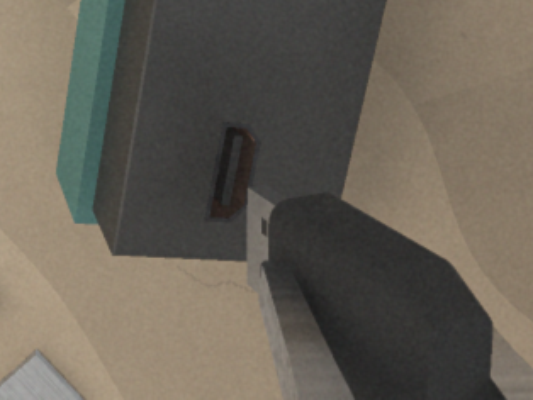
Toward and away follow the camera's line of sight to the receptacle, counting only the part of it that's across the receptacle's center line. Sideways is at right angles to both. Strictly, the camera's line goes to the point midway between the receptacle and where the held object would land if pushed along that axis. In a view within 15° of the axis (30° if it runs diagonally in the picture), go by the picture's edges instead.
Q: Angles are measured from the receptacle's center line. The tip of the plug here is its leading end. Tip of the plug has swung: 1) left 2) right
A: 1
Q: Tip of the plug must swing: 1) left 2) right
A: 2
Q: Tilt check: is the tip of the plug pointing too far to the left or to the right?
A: left
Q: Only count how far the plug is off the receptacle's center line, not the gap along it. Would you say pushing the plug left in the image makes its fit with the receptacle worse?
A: Yes
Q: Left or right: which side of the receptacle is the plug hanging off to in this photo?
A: left
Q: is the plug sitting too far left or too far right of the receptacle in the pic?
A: too far left
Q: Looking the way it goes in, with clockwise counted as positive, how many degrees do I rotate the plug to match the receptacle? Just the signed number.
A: +9
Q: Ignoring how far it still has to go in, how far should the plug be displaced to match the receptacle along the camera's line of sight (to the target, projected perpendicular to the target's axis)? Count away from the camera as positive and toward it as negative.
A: -2.8 mm
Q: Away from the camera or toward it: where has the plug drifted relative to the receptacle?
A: Away from it
